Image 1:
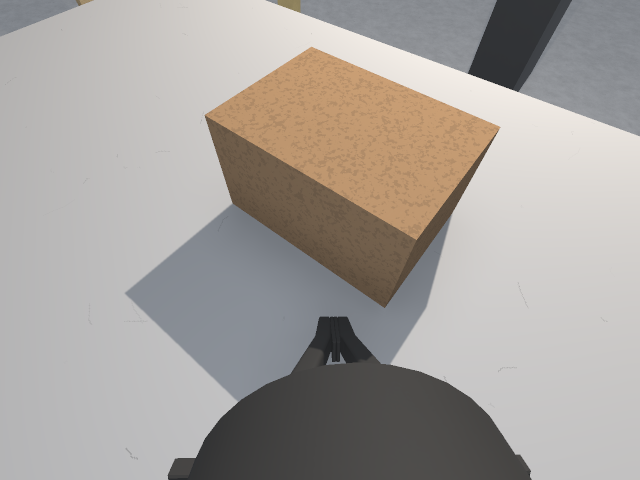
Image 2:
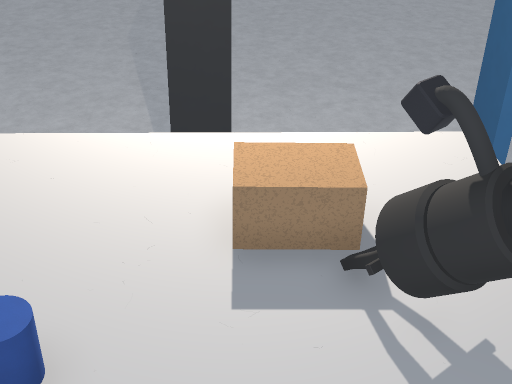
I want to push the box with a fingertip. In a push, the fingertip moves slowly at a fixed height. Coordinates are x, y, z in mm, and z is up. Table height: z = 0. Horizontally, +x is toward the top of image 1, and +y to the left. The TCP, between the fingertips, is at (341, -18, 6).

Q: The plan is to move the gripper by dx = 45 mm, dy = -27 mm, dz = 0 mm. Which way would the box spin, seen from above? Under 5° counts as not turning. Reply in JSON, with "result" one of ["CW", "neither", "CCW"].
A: {"result": "CCW"}
